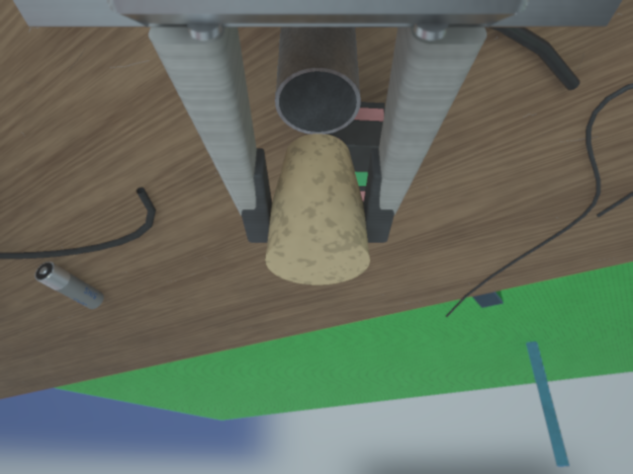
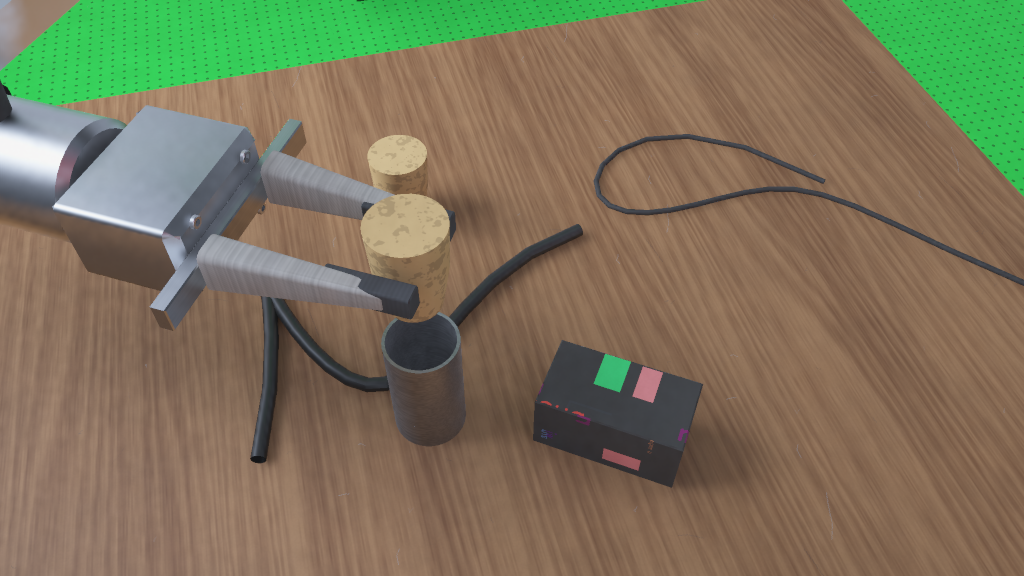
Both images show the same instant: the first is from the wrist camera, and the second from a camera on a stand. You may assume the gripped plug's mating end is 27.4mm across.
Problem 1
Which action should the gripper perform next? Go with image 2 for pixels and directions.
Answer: It's lined up and straight, so push it straight in.
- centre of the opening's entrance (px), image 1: [317, 104]
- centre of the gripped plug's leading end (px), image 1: [317, 156]
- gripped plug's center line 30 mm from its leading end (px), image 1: [317, 234]
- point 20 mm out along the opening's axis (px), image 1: [317, 145]
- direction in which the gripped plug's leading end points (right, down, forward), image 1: [0.00, -0.85, 0.52]
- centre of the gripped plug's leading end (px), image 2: [415, 299]
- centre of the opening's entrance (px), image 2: [420, 340]
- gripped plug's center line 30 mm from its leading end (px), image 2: [407, 243]
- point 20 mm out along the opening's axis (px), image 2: [416, 308]
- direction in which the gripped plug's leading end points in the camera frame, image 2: [0.00, 0.64, 0.77]
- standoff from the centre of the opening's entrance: 24.9 mm
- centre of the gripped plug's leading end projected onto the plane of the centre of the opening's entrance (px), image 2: [420, 340]
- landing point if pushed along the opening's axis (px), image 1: [317, 103]
